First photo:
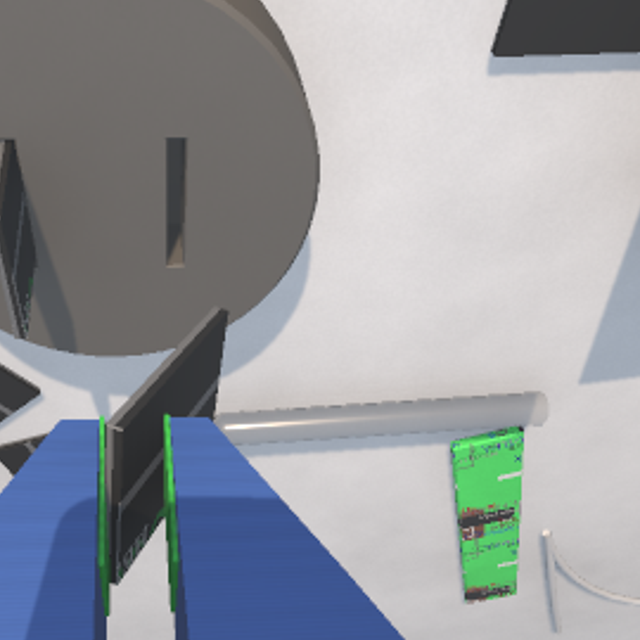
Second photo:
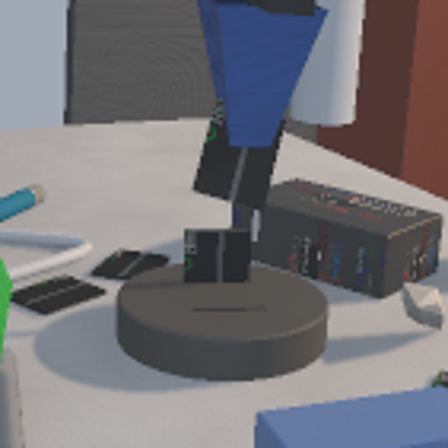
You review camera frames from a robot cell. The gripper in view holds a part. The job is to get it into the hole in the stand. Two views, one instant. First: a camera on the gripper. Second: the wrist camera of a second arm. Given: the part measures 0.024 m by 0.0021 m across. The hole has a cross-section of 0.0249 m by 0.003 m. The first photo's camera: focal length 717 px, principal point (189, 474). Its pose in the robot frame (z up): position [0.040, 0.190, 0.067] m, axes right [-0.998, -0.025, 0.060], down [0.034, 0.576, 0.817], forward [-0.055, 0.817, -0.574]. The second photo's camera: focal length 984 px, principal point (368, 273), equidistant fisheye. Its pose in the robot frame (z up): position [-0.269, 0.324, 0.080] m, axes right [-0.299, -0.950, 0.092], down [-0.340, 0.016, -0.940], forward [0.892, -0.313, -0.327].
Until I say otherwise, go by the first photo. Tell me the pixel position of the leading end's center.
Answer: (212, 382)
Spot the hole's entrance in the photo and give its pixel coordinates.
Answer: (176, 207)
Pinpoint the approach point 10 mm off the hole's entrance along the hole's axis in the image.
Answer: (179, 244)
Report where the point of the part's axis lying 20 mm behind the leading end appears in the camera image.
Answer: (155, 456)
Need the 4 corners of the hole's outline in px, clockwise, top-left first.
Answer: (167, 139), (186, 139), (183, 265), (167, 266)
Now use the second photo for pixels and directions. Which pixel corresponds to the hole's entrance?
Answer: (229, 308)
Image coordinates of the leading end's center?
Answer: (227, 200)
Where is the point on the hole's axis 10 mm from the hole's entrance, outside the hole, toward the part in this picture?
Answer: (230, 280)
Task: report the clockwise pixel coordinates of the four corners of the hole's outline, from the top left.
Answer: (191, 308), (264, 306), (266, 309), (193, 311)
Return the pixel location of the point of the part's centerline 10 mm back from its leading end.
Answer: (235, 171)
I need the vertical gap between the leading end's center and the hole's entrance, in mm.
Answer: 38.6 mm
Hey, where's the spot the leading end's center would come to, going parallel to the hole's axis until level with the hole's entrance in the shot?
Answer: (222, 313)
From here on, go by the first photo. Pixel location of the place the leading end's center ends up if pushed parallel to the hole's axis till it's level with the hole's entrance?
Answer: (195, 221)
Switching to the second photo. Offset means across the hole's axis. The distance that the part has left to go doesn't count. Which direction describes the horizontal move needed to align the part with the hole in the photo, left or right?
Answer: Right
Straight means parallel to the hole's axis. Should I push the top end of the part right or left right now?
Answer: Left
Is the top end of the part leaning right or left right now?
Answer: Right
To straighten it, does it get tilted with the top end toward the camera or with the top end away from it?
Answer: Top toward
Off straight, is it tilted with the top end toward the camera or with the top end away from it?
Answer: Top away
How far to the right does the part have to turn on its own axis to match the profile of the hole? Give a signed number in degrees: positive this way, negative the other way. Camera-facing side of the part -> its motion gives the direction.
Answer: 1
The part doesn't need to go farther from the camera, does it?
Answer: Yes, it does.
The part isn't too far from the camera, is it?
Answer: No, it isn't.
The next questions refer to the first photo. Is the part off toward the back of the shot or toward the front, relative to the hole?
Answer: Toward the back
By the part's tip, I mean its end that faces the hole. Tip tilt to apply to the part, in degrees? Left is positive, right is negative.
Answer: +24°
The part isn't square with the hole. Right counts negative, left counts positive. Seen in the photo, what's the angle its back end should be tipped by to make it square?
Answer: -24°
